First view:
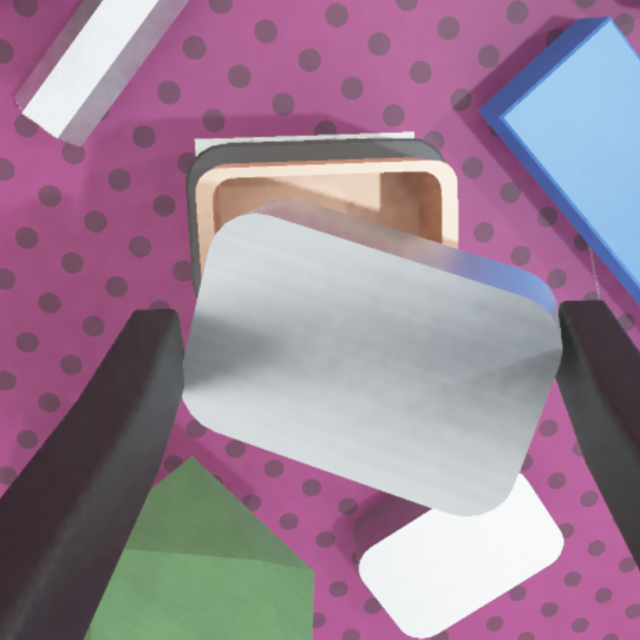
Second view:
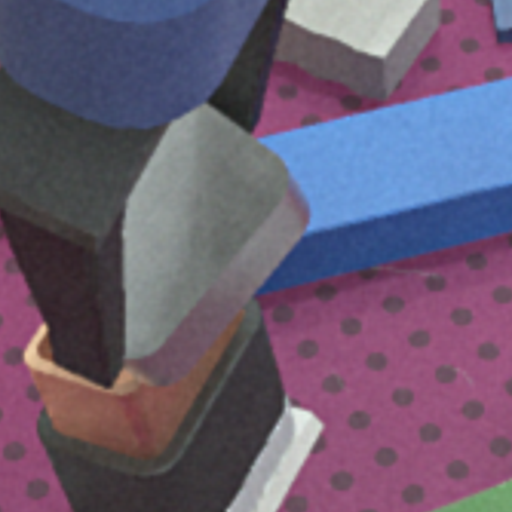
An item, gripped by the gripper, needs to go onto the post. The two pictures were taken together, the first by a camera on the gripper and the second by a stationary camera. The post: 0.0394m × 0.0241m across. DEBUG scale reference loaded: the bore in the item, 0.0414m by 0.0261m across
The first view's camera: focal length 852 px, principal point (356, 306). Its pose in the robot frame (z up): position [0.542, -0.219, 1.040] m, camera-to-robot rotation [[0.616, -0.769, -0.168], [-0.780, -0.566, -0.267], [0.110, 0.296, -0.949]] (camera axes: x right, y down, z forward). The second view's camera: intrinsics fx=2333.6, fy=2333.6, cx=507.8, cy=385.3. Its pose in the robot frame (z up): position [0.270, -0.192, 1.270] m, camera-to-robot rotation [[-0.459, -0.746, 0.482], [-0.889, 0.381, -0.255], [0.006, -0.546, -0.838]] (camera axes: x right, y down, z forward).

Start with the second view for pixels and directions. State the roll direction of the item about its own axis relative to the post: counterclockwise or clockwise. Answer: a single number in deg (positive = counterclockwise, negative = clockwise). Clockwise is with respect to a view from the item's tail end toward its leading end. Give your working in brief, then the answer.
Across its leading end, its midline runs from (105, 354) to (264, 163)
Matched to the post, that would run from (136, 371) to (233, 148)
So it's rolled about 18° clockwise
=> -18
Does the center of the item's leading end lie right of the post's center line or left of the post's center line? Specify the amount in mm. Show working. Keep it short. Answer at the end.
Leading end at (185, 258), post at (125, 300)
Gap along the axis ≈ 10.0 mm
Pushed straight on, it lands at (196, 292)
Its miss has a component of 70.2 px right
Scale that way ≈ 5.4 px/mm
Offset = 70.2 / 5.4 = 13.0 mm
=> 13.0 mm right
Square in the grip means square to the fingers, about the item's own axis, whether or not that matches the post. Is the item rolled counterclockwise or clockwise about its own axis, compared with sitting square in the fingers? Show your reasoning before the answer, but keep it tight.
Across its leading end, its midline runs from (105, 354) to (264, 163)
Square in the fingers, that would run from (135, 371) to (234, 148)
So it's rolled about 17° clockwise
=> clockwise
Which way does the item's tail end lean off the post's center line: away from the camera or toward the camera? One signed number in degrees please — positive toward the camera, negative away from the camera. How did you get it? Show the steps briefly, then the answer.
If it were straight, the item would be seen about 41° from end-on
It's seen about 27° from end-on
Its tail end leans 41 - 27 = 14° toward the camera, so its leading end points away from the camera
=> 14
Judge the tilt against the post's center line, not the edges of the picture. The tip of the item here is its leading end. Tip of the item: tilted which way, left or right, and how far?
10° to the right
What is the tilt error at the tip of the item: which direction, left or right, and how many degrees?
Right, 10°
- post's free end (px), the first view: (330, 244)
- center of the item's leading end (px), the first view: (382, 333)
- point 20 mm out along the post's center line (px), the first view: (342, 263)
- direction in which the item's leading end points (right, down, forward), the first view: [0.19, -0.24, 0.95]
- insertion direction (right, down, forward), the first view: [-0.11, -0.19, 0.98]
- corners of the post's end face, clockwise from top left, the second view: (119, 206), (229, 238), (130, 399), (17, 363)
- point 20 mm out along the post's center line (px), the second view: (100, 232)
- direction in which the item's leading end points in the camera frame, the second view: [0.17, 0.31, 0.94]
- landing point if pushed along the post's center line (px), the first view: (373, 319)
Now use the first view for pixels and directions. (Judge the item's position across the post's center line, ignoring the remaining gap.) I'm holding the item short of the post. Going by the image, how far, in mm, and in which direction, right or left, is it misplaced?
6.6 mm, right
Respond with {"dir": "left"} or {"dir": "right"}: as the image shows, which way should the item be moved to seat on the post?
{"dir": "left"}
